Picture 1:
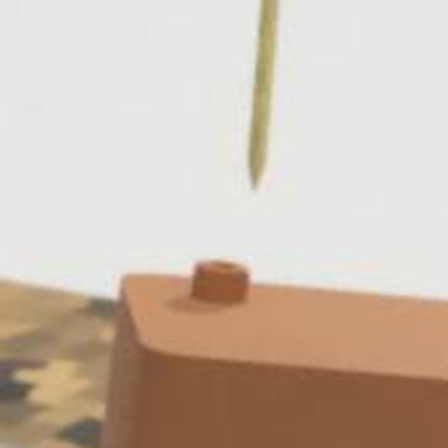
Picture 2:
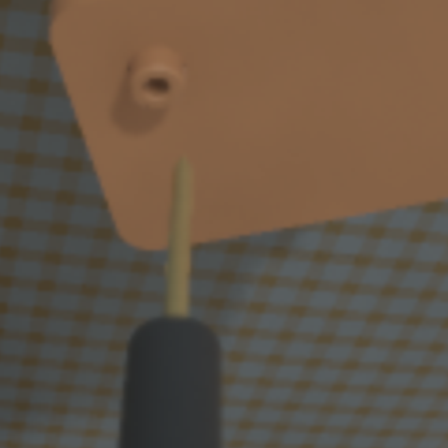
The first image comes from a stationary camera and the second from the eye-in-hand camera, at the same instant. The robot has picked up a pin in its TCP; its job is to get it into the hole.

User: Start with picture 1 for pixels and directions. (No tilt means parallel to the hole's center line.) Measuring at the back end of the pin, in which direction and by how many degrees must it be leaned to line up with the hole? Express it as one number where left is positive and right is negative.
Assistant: -3°

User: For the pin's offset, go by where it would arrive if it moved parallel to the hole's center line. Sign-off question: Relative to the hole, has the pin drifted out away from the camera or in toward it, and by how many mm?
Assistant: In toward the camera, 2 mm

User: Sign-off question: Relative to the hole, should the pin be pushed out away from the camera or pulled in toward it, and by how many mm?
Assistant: Out away from the camera, 2 mm

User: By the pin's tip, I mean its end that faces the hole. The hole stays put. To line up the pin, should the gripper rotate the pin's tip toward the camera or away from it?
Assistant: Rotate the tip 16° away from the camera.

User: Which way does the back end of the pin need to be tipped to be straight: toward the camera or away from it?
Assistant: The back end needs to be tipped toward the camera.

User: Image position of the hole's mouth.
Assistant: [222, 265]

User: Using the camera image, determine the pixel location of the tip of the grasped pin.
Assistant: [254, 192]

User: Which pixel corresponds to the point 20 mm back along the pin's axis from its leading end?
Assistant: [268, 25]

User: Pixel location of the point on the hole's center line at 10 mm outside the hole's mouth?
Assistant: [233, 184]

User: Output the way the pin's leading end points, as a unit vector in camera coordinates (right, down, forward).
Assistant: [-0.07, 0.99, 0.12]

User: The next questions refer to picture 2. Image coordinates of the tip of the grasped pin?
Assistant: [183, 156]

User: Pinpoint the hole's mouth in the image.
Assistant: [156, 89]

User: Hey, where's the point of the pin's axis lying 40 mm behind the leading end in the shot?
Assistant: [173, 363]

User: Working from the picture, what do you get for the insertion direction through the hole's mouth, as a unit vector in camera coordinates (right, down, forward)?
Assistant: [-0.07, -0.65, 0.75]

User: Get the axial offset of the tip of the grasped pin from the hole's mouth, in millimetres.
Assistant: 10 mm

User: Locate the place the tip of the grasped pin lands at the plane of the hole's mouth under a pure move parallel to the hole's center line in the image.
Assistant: [179, 101]

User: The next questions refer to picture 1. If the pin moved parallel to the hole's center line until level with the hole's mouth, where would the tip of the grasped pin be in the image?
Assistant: [243, 271]
